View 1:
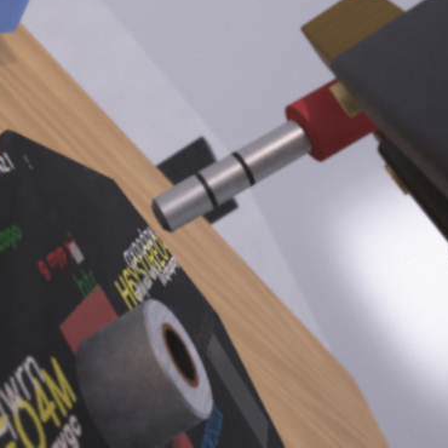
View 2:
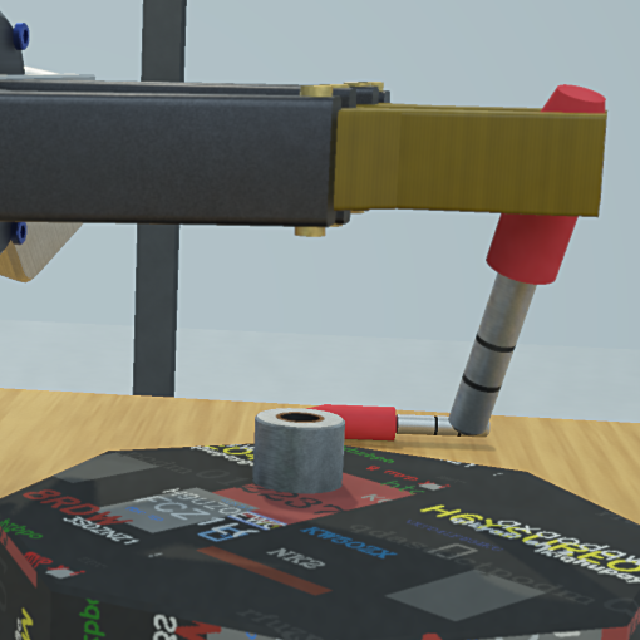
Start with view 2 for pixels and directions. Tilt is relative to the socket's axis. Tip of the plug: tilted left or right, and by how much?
Left by 12°
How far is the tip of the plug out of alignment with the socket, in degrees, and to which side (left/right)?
12 degrees, left
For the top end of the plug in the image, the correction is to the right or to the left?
left
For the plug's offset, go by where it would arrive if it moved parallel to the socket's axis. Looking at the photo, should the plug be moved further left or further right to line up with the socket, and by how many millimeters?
Further left, 27 mm
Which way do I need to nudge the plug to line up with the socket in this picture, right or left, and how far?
Left, 27 mm
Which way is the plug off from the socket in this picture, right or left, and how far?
Right, 27 mm
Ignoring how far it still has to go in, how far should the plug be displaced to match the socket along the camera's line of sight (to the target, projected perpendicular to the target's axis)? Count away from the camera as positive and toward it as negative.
+4 mm
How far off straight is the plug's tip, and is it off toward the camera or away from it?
16°, away from the camera
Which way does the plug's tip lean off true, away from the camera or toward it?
Away
